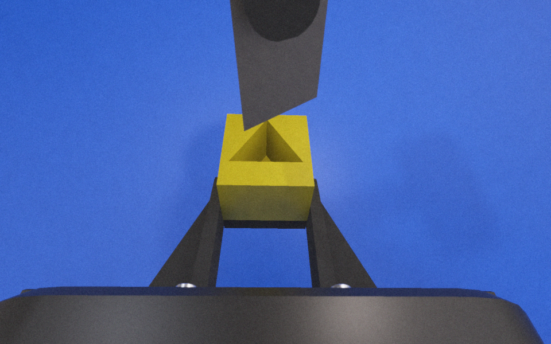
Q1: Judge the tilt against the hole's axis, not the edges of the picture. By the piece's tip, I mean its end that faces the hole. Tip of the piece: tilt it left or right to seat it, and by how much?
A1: Left by 2°
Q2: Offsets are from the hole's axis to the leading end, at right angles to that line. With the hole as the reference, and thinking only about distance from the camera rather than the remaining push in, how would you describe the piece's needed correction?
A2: Further from the camera
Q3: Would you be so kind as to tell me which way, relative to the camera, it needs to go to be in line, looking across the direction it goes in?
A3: Away from the camera
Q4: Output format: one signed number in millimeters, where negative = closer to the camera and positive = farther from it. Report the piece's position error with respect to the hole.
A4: -6
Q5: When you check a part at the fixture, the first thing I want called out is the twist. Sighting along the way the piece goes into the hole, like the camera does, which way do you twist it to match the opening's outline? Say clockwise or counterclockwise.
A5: clockwise
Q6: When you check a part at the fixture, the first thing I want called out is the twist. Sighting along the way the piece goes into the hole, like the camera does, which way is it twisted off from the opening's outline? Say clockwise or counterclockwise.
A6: counterclockwise
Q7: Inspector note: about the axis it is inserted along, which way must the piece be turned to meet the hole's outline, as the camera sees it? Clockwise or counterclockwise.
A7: clockwise
